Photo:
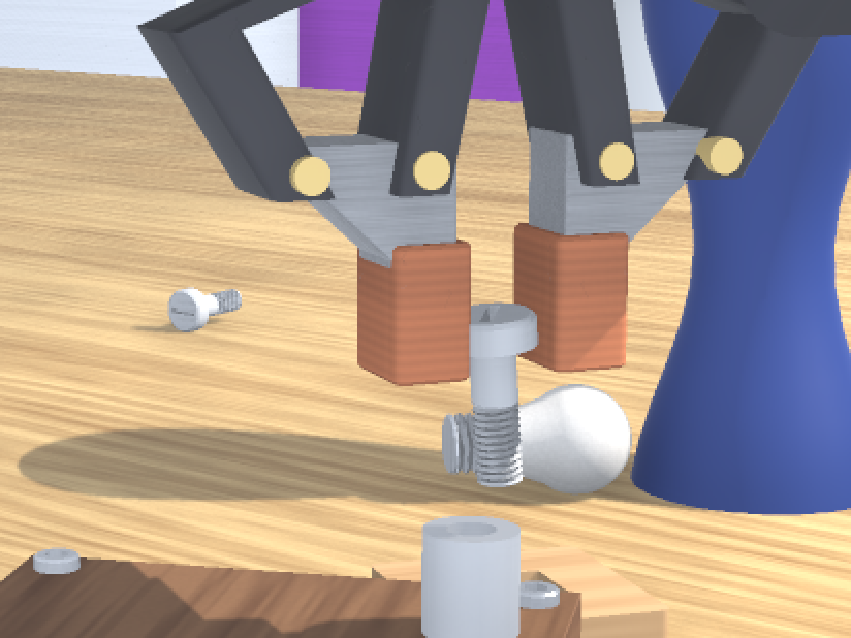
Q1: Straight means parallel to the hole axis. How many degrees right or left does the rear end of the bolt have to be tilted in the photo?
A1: 4.0° right.

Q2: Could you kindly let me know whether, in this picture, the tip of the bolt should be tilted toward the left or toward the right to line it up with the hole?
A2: The tip should be tilted toward the left.

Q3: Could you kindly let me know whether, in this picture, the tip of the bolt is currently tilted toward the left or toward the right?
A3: The tip is tilted toward the right.

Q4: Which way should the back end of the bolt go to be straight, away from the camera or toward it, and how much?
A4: Away from the camera, 4.8 degrees.

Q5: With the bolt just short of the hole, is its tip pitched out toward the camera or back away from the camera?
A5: Back away from the camera

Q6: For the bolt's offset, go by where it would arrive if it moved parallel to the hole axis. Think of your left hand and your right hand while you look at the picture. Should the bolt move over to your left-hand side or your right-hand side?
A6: It should move over to the left-hand side.

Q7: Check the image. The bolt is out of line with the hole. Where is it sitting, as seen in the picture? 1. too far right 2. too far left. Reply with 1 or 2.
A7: 1
